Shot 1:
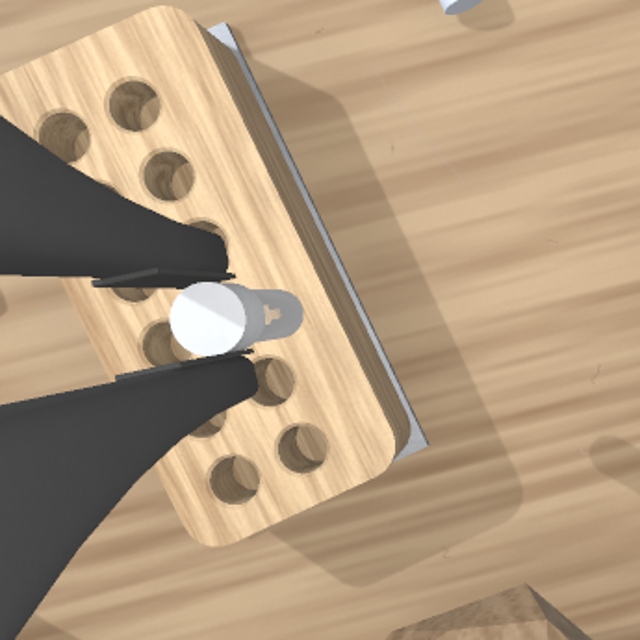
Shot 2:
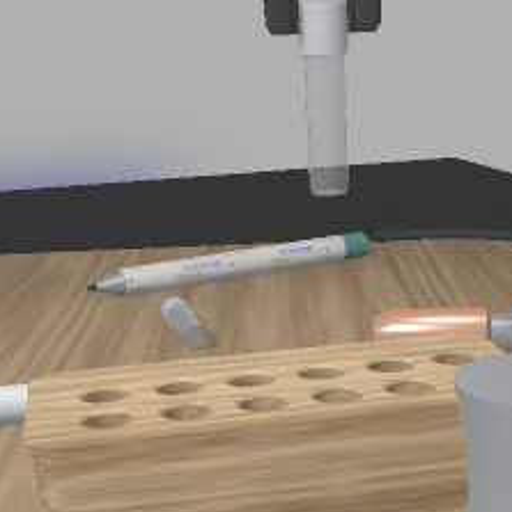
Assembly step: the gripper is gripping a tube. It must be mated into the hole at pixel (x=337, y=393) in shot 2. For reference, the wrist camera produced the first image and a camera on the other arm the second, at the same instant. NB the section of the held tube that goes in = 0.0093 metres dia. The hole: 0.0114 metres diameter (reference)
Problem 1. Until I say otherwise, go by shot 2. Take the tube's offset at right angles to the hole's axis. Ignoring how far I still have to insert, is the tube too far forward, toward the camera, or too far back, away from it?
It's too far back.
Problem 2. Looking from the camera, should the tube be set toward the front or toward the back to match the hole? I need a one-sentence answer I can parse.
It should be set toward the front.
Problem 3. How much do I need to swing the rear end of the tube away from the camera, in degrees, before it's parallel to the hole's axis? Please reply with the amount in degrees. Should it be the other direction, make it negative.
0
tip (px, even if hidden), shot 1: (280, 313)
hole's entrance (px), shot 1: (166, 346)
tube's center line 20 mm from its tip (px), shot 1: (249, 316)
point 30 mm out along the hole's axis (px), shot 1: (109, 354)
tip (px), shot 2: (329, 192)
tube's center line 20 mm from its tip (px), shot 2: (326, 104)
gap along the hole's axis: 38.9 mm
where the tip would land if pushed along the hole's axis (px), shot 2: (334, 347)
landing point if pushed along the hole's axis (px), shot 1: (324, 310)
